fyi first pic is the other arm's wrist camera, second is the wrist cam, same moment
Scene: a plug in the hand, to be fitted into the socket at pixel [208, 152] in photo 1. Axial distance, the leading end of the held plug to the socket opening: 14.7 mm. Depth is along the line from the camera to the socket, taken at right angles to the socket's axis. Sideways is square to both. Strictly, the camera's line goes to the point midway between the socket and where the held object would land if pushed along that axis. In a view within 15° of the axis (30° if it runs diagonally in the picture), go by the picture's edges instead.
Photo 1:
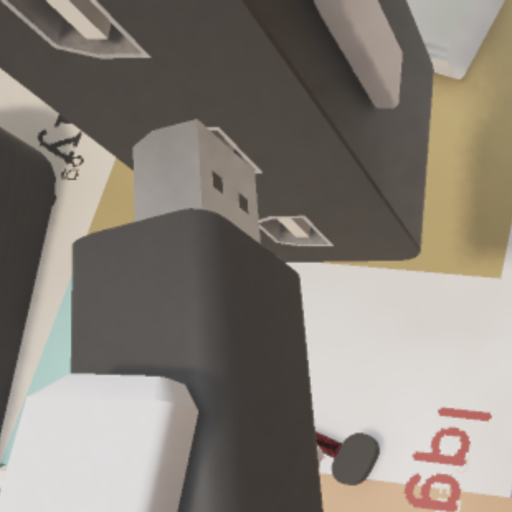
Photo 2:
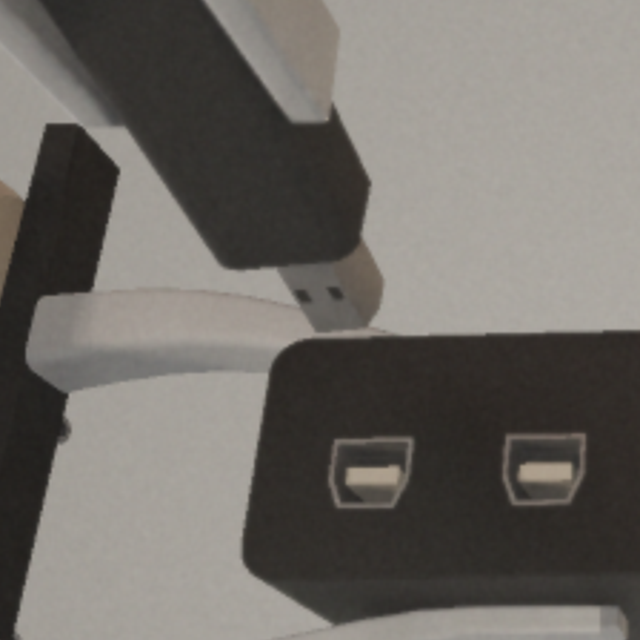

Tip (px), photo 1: (192, 153)
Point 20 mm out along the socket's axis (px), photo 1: (184, 288)
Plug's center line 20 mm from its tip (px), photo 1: (201, 336)
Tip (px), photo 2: (346, 308)
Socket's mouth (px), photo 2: (543, 469)
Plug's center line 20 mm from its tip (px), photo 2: (260, 158)
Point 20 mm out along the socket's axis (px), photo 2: (494, 390)
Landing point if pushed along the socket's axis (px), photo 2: (396, 373)
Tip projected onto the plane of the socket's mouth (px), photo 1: (214, 32)
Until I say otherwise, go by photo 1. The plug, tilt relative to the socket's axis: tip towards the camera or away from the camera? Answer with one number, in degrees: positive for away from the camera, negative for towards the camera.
+8.9
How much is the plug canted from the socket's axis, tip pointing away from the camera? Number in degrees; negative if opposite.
+8.9
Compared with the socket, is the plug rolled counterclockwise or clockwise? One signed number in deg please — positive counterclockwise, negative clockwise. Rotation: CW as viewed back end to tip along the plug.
+4.4
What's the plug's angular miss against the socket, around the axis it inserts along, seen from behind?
4.4 degrees counterclockwise
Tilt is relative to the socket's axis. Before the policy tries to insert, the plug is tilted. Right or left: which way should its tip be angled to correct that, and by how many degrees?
Right, 8.7 degrees
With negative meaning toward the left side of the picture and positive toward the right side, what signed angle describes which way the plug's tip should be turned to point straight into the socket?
+8.7°
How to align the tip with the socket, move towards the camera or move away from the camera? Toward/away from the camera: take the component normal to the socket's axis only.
Away
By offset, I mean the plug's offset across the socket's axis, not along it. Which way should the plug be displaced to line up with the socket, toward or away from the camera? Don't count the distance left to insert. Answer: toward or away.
away
